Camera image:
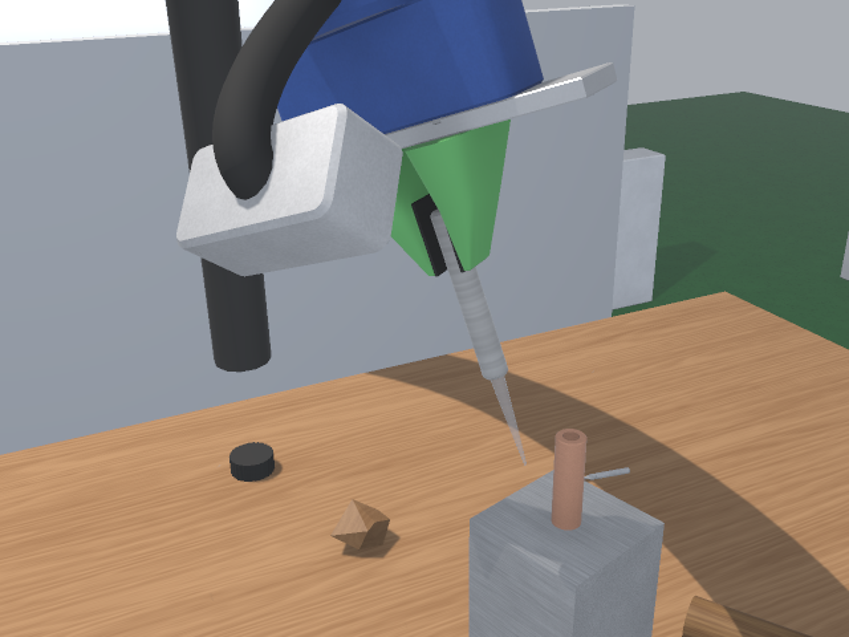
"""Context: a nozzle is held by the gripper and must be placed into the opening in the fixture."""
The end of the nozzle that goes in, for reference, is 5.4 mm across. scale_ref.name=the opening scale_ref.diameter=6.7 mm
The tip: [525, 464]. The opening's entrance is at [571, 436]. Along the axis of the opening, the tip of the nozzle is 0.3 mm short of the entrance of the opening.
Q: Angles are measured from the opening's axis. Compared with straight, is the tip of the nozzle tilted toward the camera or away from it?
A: The tip is tilted 4.9° toward the camera.

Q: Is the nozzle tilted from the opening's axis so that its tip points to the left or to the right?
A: right

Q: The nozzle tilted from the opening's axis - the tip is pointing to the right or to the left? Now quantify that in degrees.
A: 18.2° right

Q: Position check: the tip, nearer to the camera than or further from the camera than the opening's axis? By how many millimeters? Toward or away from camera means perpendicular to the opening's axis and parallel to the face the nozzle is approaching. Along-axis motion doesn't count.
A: 23 mm nearer

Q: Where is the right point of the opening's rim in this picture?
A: [579, 436]

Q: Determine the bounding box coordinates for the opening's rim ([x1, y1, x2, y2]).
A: [562, 431, 579, 440]

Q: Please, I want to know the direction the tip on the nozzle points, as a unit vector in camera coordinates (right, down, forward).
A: [0.31, 0.91, 0.26]

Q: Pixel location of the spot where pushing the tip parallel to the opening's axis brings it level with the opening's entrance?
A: [525, 465]

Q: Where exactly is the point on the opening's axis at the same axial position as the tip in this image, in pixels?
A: [571, 435]
